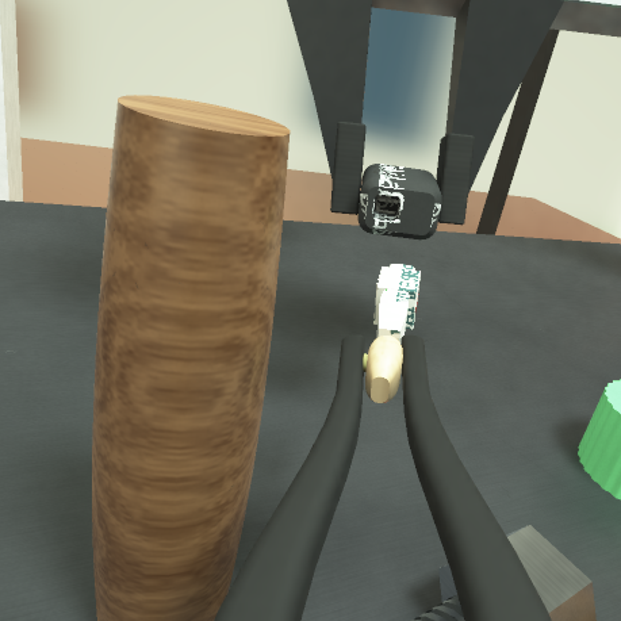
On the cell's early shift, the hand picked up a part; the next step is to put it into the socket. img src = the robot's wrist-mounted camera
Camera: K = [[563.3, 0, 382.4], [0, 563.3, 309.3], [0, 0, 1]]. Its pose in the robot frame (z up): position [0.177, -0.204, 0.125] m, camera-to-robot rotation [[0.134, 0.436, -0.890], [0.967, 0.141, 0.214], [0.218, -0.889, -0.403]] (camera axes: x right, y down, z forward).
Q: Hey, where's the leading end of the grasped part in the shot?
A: x=401, y=275
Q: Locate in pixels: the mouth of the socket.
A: x=386, y=208
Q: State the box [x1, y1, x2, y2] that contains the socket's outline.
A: [372, 194, 400, 221]
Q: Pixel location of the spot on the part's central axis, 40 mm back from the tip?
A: x=383, y=371
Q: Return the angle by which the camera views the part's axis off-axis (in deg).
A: 27°
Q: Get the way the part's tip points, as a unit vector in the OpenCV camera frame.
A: [0.11, -0.50, 0.86]
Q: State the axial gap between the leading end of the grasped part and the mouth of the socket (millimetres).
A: 24 mm
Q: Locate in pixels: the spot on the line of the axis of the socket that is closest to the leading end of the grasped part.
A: x=388, y=236
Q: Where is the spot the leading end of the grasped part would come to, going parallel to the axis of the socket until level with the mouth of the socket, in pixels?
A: x=398, y=243
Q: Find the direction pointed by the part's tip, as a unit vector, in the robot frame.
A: [-0.97, 0.22, 0.12]
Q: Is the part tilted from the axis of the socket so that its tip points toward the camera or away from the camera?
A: Toward
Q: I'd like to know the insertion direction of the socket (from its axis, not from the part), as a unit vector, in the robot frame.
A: [-0.99, 0.12, 0.03]
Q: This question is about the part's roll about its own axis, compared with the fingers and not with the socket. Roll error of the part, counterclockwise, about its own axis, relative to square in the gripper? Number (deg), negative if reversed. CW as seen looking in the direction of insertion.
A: -5
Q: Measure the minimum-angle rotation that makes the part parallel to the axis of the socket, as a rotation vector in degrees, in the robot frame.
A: [0, -5, 6]
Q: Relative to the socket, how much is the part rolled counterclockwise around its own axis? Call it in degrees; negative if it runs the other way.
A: 3
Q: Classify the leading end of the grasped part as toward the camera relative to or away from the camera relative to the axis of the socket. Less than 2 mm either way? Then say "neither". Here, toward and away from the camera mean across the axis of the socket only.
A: Away
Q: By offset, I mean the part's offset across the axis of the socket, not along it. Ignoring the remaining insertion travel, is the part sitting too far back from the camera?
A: Yes.
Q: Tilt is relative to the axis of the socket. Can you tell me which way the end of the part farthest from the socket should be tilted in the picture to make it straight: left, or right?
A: Right
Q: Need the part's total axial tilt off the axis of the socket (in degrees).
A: 8°
